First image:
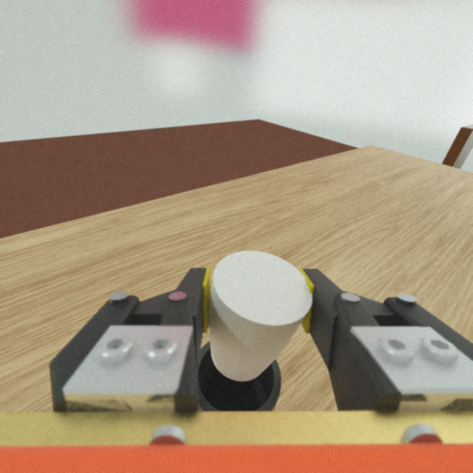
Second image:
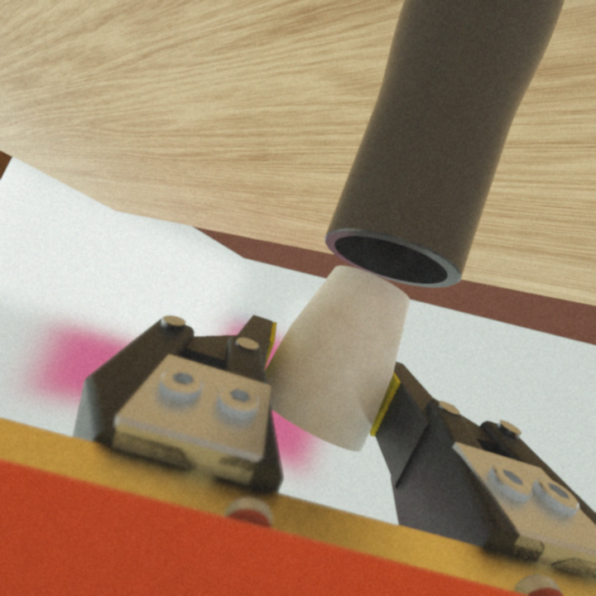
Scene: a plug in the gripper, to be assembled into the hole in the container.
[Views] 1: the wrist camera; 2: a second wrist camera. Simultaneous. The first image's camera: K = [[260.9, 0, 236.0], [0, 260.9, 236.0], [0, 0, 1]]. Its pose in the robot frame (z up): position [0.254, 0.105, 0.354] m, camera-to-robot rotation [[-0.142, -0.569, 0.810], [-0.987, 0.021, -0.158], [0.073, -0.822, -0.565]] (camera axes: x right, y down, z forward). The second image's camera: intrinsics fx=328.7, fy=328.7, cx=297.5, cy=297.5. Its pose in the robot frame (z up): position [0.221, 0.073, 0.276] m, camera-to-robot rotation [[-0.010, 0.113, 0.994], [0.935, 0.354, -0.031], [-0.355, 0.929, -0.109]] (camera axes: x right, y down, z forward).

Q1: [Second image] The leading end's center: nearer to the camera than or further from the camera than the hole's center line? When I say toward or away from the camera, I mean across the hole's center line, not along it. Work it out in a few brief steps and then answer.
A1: The second image: leading end at [371, 286], hole at [387, 262]
The first image: leading end at [239, 352], hole at [236, 372]
Let g be the gap along the axis, d the offset away from the second image's camera, and s the offset to the right in the second image
s ≈ -2.1 mm
In the second image it looks 7.7 mm out along the axis: 0.96 g + 0.29 d = 7.7
In the first image it looks 7.3 mm out along the axis: 0.47 g + 0.79 d - 0.39 s = 7.3
Solving: g = 6.8 mm, d = 4.2 mm
Final answer: further

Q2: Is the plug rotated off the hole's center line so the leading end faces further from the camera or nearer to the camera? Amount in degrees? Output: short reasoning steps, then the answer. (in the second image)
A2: If it were straight, the plug would be seen about 78° from end-on
It's seen about 76° from end-on
Its back end leans 78 - 76 = 2° nearer to the camera, so its leading end points further from the camera
Final answer: 2 deg further

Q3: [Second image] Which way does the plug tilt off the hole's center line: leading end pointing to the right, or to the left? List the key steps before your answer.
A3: Leading end at [371, 286]
30 mm back along its center line: [323, 383]
If it were straight, that would be at [334, 388]
The difference has a component of 12.1 px to the left
At about 3.75 px/mm, that's 12.1 / 3.75 = 3.2 mm
Its back end leans asin(3.2 / 30) = 6° that way, so its leading end points to the right
Final answer: right

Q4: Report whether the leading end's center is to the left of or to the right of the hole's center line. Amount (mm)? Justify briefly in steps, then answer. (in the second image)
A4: Leading end at [371, 286], hole at [387, 262]
Gap along the axis ≈ 6.8 mm
Pushed straight in, it lands at [379, 263]
Its miss has a component of 7.7 px to the left
Scale that way ≈ 3.69 px/mm
Offset = 7.7 / 3.69 = 2.1 mm
Final answer: 2.1 mm left

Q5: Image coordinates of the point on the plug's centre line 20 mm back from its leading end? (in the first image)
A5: [249, 321]

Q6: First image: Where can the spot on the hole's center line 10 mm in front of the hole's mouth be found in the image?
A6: [238, 358]

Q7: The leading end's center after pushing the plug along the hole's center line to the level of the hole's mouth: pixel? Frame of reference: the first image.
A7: [237, 361]

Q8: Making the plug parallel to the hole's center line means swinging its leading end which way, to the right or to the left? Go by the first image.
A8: right

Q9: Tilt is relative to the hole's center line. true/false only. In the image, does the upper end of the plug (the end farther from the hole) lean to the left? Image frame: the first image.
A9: false
